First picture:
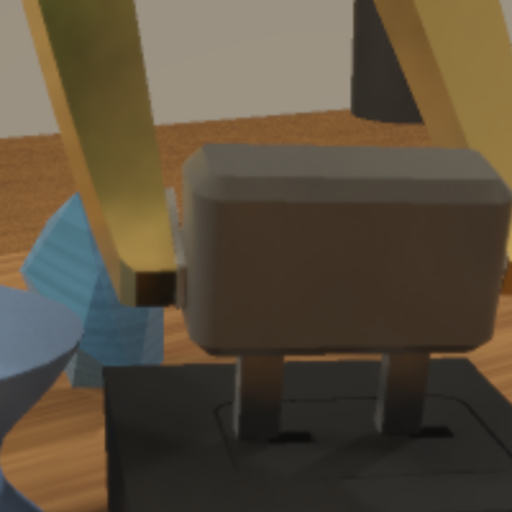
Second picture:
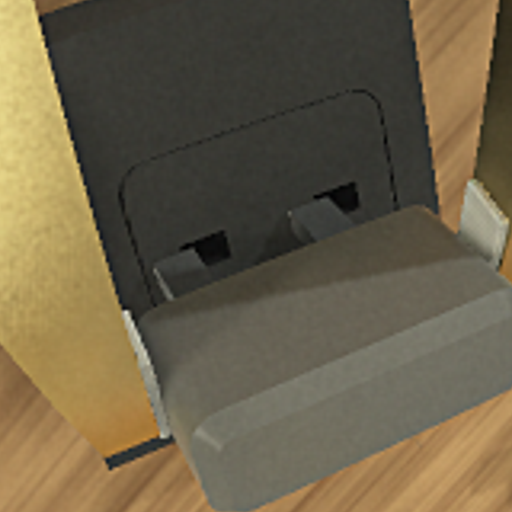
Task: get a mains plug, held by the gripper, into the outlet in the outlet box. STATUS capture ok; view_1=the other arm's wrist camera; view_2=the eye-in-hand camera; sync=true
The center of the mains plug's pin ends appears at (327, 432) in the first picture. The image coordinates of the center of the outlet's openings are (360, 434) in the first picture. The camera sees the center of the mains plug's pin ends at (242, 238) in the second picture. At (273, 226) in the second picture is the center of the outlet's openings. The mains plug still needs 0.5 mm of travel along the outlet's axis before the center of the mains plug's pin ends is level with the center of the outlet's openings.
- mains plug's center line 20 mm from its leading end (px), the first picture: (338, 312)
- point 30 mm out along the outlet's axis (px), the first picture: (370, 239)
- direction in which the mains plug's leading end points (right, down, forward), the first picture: [-0.09, 0.83, 0.55]
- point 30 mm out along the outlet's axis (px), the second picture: (362, 309)
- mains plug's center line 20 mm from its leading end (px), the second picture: (299, 310)
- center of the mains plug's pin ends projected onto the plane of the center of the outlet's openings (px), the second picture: (241, 236)
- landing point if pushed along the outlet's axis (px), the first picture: (327, 435)

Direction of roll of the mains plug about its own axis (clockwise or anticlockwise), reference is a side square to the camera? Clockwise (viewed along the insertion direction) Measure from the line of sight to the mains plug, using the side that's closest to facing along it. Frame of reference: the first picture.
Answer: anticlockwise

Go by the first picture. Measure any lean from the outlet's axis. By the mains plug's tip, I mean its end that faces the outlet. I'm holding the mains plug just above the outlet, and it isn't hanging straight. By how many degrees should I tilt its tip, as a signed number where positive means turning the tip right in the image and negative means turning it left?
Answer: 2.6°

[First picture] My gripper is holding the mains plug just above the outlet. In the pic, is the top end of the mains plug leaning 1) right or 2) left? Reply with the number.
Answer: 1

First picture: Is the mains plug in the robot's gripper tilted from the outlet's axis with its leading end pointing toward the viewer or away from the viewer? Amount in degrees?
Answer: 8.8° away

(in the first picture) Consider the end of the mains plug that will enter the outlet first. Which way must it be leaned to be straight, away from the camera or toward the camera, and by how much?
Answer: Toward the camera, 8.8°
